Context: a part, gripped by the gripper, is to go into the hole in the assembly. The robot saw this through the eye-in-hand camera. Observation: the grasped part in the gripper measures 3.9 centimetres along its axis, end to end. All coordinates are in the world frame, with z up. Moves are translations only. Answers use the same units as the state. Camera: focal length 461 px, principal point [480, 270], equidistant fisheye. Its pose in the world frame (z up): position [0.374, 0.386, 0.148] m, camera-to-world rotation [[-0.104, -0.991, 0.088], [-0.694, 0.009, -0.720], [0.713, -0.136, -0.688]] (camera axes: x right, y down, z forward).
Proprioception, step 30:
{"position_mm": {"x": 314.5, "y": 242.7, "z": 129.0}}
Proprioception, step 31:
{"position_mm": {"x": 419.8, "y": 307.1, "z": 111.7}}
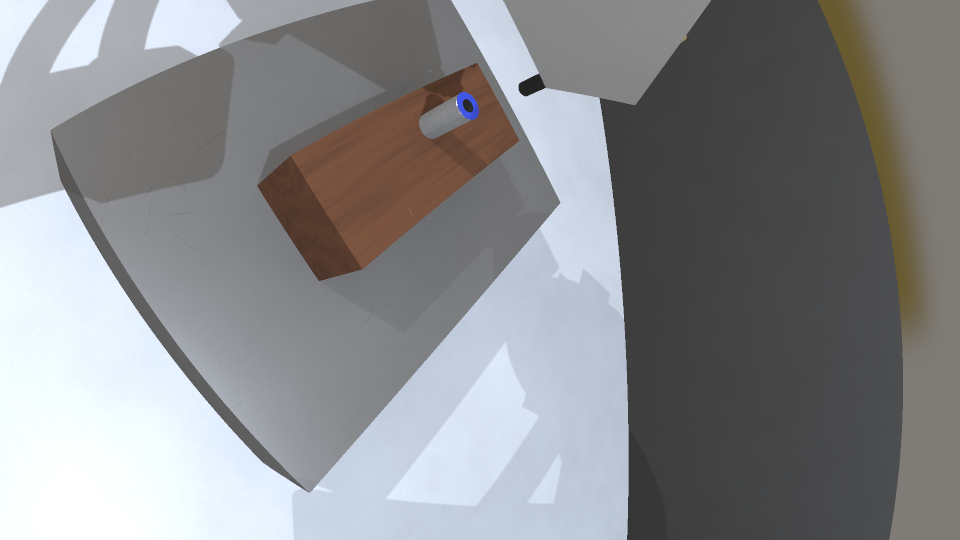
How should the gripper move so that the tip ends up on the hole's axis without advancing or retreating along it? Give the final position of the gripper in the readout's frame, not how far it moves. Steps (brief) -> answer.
Now at {"x": 419.8, "y": 307.1, "z": 111.7}
Move by {"x": 3.3, "y": -0.7, "z": 0.0}
x: 419.8 + 3.3 = 423.1
y: 307.1 - 0.7 = 306.4
z: 111.7 + 0.0 = 111.7
=> {"x": 423.1, "y": 306.4, "z": 111.7}

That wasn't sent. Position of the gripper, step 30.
{"x": 314.5, "y": 242.7, "z": 129.0}

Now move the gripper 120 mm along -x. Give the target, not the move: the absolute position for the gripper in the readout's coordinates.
{"x": 299.8, "y": 307.1, "z": 111.7}
